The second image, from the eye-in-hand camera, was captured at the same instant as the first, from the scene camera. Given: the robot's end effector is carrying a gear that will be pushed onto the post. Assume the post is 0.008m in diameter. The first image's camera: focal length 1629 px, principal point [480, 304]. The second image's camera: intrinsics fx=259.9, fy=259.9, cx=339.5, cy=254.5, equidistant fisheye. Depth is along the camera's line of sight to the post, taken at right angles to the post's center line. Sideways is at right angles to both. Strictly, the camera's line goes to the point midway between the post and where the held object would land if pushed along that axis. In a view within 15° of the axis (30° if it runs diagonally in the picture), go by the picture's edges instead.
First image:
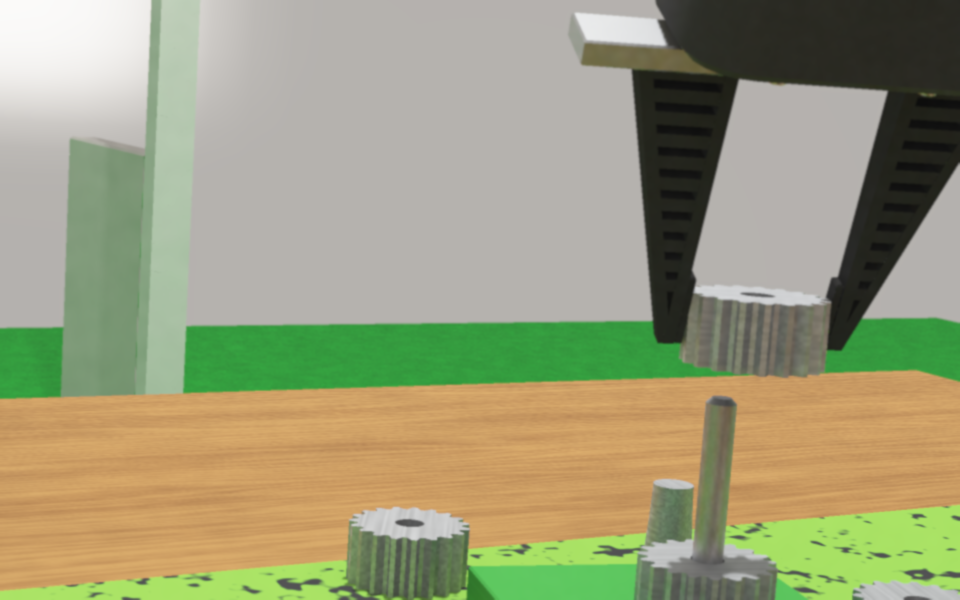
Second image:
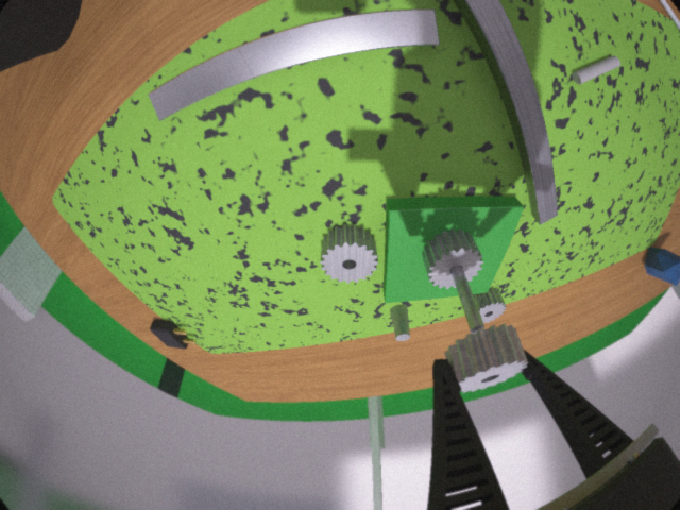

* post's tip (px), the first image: [721, 397]
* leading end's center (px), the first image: [751, 364]
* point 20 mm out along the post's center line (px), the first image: [728, 319]
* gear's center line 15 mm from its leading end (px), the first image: [756, 304]
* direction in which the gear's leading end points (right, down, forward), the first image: [-0.07, 0.99, 0.13]
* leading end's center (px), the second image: [480, 344]
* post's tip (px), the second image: [478, 331]
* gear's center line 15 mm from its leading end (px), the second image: [489, 373]
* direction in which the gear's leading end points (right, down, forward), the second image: [0.00, -0.70, 0.72]
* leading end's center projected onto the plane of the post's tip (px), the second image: [475, 326]
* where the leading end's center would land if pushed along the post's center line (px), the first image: [747, 402]
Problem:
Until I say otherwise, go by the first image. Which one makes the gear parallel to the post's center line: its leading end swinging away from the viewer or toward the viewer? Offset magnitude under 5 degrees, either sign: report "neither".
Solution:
neither
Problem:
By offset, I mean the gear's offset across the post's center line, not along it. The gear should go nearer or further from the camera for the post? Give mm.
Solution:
Further, 4.2 mm.
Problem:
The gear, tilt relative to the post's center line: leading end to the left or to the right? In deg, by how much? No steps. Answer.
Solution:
0 degrees
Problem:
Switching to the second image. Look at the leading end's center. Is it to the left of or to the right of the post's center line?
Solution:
left
